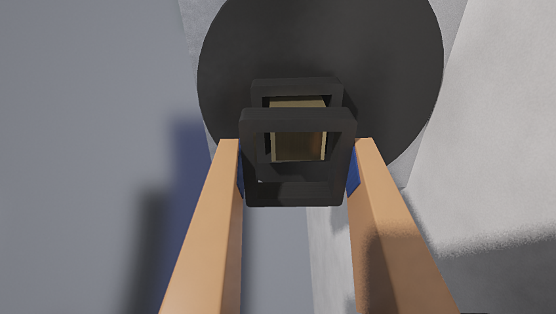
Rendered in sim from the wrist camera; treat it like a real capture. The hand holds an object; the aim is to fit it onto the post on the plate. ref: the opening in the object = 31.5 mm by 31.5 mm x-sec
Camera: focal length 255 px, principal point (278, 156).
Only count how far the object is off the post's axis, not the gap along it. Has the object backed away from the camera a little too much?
Yes

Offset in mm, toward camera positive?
-1.7 mm

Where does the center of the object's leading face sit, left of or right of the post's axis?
Left

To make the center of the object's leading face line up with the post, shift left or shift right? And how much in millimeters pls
Right, 2.7 mm

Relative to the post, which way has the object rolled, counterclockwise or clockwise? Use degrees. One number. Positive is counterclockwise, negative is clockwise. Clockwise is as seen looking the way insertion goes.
-1

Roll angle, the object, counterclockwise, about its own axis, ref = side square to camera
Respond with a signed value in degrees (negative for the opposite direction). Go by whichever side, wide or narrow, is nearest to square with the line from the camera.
-8

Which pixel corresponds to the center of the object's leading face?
(294, 152)

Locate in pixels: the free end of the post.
(298, 140)

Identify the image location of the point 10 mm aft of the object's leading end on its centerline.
(295, 166)

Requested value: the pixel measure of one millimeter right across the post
2.3

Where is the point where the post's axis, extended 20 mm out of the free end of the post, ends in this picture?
(302, 167)

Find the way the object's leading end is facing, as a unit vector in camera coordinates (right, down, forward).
[-0.01, -0.55, 0.83]

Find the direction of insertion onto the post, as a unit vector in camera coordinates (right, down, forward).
[-0.01, -0.55, 0.83]

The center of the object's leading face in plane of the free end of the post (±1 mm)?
No

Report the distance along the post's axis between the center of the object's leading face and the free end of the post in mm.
6.7 mm

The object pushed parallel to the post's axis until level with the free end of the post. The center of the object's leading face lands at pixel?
(293, 144)
